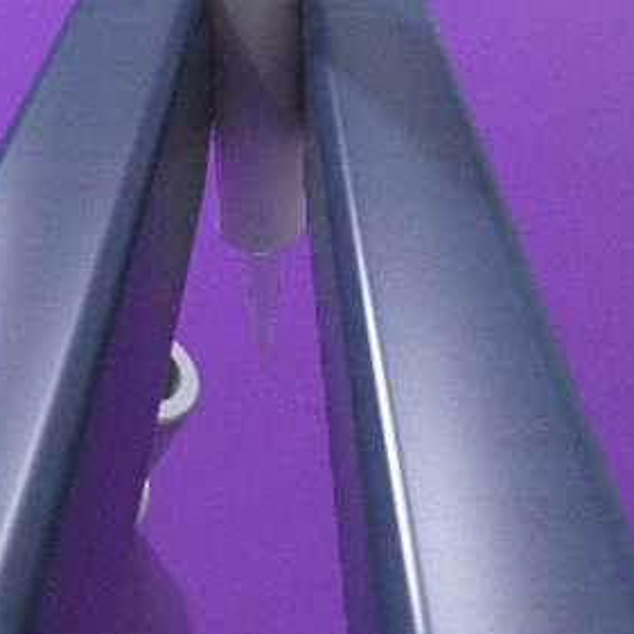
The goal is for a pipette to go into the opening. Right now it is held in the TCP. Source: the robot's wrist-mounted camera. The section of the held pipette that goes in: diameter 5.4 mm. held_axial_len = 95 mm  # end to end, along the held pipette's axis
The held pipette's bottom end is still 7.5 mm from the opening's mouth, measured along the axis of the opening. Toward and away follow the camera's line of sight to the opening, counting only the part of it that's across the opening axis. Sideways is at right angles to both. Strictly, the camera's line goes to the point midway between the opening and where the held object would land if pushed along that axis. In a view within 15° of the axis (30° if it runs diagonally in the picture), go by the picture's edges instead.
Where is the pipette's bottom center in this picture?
(263, 362)

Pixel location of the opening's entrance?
(146, 369)

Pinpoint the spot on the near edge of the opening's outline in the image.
(129, 392)

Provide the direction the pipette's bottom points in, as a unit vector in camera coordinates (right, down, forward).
[0.00, 0.88, 0.47]

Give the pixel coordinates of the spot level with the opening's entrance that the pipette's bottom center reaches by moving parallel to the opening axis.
(232, 407)

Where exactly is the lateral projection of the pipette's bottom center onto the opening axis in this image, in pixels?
(175, 323)

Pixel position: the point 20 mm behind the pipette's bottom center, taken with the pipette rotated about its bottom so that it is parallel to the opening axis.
(351, 234)

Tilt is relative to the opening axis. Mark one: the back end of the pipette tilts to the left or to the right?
left

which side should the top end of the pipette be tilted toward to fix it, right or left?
right
